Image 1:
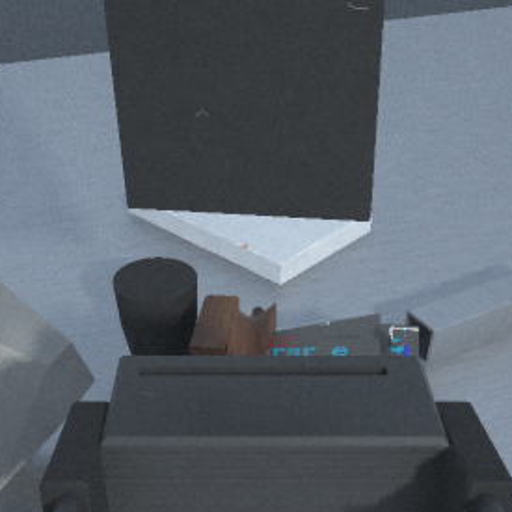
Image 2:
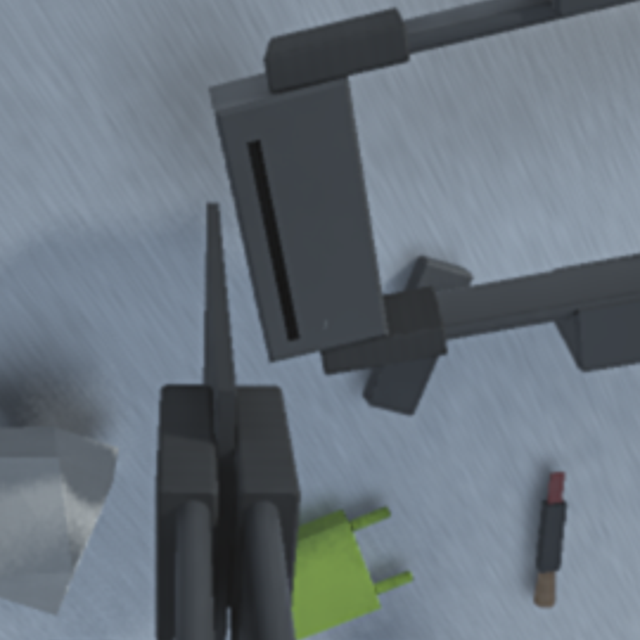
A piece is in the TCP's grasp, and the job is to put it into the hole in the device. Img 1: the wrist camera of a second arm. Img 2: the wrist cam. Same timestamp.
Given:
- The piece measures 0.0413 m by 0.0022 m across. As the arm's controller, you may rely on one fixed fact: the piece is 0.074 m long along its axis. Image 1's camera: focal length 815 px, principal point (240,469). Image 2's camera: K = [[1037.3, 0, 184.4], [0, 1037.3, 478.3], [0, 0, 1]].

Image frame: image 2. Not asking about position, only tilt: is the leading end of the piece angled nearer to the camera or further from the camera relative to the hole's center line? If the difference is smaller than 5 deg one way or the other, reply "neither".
neither
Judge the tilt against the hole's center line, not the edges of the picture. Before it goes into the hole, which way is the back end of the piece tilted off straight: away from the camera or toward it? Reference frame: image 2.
The back end is tilted 1.9° away from the camera.
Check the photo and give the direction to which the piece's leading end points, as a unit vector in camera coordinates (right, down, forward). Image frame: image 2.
[0.00, -0.52, 0.86]
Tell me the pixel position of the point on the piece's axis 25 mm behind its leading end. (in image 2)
(213,371)
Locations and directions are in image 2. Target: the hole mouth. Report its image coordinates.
(274,245)
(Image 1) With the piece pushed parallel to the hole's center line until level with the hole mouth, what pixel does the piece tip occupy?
(245,328)
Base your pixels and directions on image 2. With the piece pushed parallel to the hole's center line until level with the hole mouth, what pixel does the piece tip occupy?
(205,276)
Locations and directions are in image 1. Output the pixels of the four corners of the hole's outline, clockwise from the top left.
(140,366), (385,366), (387,375), (139,375)
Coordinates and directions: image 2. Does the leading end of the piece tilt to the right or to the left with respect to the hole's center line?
Right
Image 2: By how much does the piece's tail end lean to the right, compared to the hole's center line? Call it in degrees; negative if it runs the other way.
-1.7
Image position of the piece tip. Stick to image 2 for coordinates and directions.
(210,313)
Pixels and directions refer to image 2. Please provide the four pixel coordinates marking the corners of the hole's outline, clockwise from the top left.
(246,142), (260,139), (300,339), (288,342)
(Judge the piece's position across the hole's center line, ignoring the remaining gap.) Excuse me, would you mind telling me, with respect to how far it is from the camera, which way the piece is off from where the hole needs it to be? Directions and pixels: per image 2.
Too far from the camera
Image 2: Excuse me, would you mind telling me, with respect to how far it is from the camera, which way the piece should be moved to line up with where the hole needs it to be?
Nearer the camera
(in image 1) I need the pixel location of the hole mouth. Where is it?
(263,370)
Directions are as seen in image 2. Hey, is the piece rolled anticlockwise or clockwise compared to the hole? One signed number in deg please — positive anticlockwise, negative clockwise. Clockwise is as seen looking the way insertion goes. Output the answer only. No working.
-14.2
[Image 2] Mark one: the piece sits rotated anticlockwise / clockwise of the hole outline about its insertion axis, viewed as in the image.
clockwise
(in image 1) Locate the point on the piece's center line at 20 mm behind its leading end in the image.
(242,83)
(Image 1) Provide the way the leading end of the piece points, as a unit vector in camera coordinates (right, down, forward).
[0.03, 0.80, 0.60]
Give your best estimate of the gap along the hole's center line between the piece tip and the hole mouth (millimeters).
22 mm
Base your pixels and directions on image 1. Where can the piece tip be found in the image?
(246,213)
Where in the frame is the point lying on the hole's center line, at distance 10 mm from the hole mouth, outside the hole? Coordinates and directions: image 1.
(264,317)
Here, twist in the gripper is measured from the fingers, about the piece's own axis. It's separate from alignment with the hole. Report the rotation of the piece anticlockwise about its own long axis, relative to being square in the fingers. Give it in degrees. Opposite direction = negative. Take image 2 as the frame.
0.0
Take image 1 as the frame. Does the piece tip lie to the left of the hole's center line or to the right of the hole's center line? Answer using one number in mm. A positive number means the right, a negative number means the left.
-3
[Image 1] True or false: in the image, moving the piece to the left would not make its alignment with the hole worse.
False
